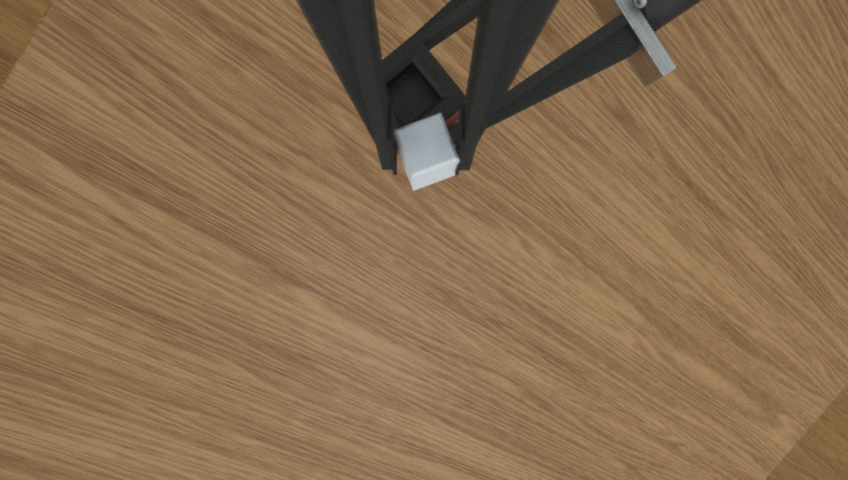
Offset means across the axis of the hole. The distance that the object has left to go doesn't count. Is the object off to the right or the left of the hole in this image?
The right
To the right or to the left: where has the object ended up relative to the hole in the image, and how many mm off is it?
To the right, 6 mm
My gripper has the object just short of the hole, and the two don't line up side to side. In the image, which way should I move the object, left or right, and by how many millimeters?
Left, 6 mm
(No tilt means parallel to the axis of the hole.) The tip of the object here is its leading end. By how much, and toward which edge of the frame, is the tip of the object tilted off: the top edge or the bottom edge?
6° toward the bottom edge
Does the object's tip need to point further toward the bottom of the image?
No
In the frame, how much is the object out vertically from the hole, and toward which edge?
24 mm, toward the bottom edge
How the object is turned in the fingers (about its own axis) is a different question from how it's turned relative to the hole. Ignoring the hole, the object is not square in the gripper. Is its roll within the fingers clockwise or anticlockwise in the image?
Anticlockwise
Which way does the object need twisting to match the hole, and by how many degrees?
Counterclockwise, 19°
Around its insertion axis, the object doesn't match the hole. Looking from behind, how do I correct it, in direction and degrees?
Counter-clockwise by 19°
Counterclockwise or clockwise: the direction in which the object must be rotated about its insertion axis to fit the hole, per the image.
counterclockwise
